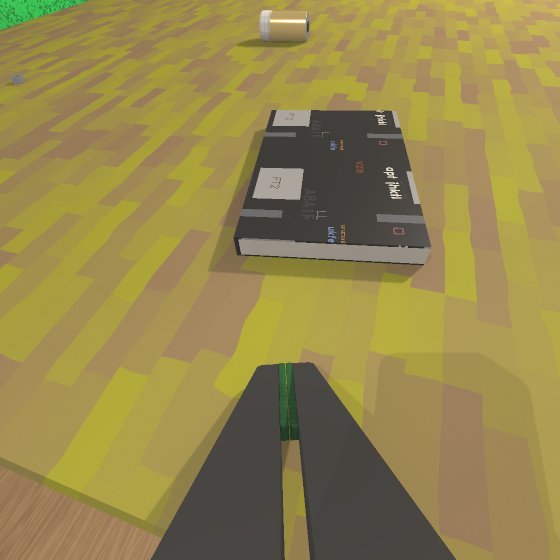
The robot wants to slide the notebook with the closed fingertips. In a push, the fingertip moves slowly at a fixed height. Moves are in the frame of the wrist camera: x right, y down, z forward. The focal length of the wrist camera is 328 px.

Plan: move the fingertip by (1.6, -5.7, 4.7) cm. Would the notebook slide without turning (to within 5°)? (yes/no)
yes

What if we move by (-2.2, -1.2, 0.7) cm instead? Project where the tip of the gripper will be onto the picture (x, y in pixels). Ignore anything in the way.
(223, 329)
